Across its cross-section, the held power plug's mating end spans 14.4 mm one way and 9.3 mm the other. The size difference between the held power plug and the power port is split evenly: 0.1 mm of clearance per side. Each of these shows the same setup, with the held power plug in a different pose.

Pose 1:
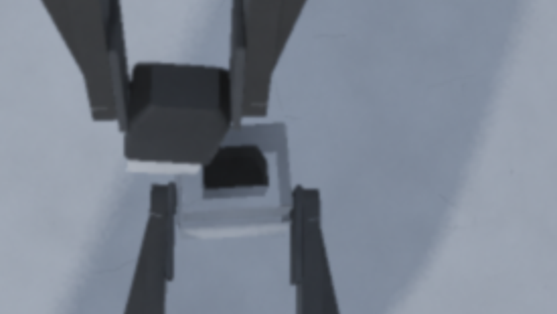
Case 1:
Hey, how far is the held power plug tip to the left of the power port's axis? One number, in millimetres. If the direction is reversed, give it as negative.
15.8
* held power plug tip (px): [162, 152]
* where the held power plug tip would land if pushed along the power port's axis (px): [163, 161]

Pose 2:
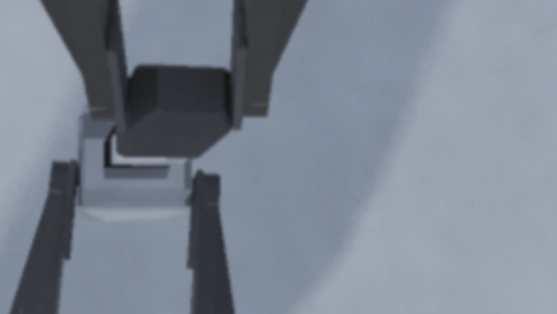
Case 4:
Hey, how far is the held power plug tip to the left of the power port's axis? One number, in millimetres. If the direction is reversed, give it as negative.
-2.0
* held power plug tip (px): [146, 143]
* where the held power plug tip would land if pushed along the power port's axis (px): [145, 151]

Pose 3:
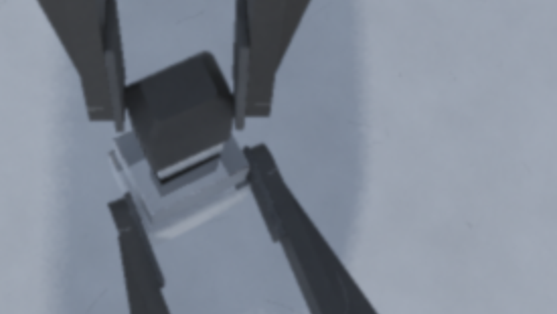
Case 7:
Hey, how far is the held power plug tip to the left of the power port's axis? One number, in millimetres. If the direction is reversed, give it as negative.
0.0
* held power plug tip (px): [182, 145]
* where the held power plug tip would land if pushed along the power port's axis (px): [181, 152]

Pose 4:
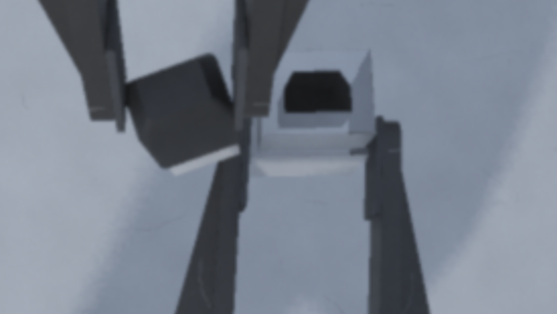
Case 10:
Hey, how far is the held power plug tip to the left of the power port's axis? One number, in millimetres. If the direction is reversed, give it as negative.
25.2
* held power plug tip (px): [200, 144]
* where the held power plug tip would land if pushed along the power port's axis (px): [200, 145]

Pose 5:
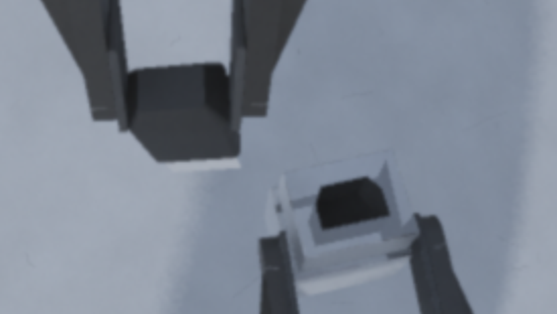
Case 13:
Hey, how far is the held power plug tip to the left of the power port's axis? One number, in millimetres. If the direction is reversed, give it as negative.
31.5
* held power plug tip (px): [206, 148]
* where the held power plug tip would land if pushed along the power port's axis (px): [206, 152]

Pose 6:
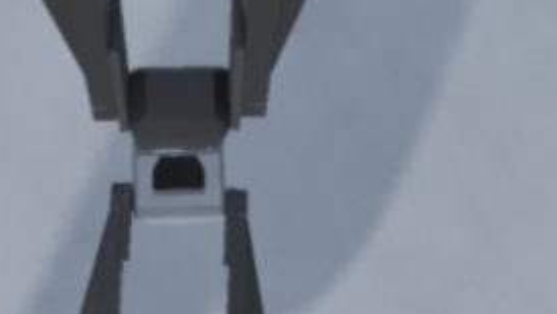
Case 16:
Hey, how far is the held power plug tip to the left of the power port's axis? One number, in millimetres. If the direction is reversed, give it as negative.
0.1
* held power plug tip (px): [177, 128]
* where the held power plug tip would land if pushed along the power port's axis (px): [178, 166]

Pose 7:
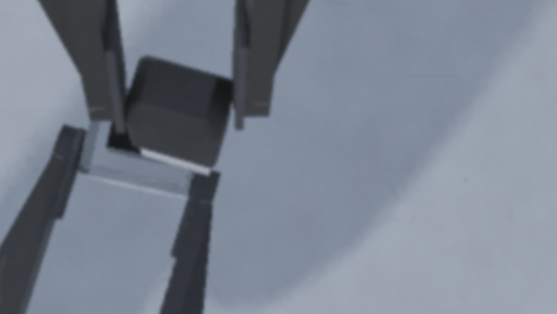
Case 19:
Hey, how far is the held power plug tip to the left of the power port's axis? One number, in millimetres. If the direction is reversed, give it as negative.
-8.7
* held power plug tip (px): [181, 145]
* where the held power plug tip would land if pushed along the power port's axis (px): [181, 149]

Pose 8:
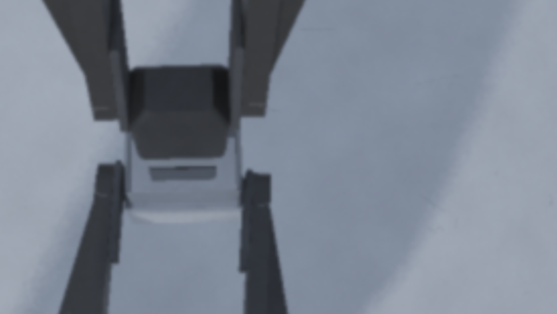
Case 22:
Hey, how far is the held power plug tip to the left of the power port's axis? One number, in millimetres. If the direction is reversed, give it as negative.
0.0
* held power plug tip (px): [182, 145]
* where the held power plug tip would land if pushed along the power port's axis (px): [182, 146]
